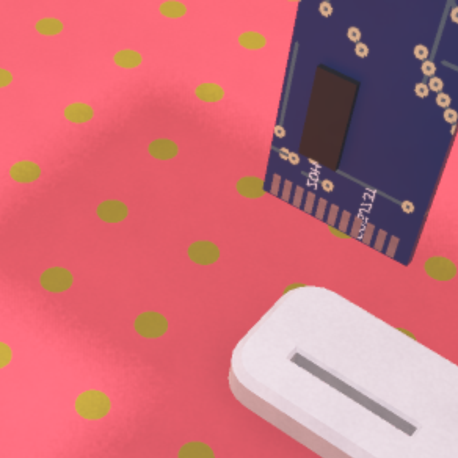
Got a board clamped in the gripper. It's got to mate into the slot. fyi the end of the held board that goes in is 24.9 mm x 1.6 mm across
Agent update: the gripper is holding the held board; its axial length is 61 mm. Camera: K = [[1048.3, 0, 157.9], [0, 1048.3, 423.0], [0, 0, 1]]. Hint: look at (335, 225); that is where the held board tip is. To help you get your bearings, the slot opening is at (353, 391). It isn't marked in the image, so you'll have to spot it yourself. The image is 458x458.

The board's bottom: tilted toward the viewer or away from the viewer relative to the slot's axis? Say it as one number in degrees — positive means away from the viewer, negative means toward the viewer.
-7
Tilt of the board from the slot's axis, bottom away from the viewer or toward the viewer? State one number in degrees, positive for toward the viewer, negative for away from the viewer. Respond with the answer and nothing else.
7
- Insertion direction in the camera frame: [-0.04, 0.53, 0.84]
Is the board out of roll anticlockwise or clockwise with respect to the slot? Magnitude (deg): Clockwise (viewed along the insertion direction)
0°
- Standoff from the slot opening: 39.5 mm
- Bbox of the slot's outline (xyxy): [290, 350, 418, 434]
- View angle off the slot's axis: 36°
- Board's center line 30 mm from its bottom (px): (385, 39)
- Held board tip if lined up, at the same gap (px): (407, 239)
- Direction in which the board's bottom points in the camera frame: [-0.08, 0.62, 0.78]
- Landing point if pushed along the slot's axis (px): (294, 379)
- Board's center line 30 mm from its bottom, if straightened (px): (380, 55)
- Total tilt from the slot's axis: 7°
